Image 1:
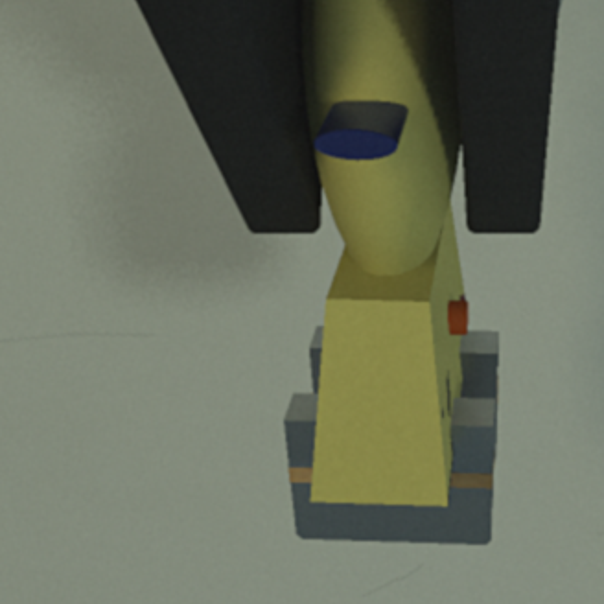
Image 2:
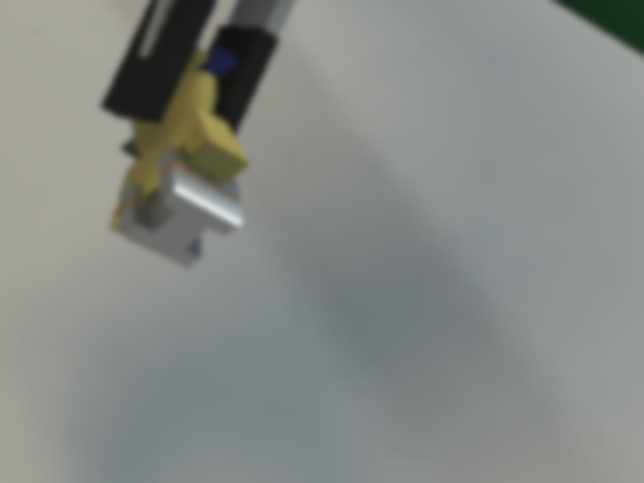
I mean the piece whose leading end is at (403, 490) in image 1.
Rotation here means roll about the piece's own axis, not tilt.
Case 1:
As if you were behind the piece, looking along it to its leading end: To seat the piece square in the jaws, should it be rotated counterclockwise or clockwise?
Counterclockwise
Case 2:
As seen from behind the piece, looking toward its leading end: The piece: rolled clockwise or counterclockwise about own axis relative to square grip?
Clockwise
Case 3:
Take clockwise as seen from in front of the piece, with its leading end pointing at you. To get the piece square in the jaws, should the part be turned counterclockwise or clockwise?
Clockwise
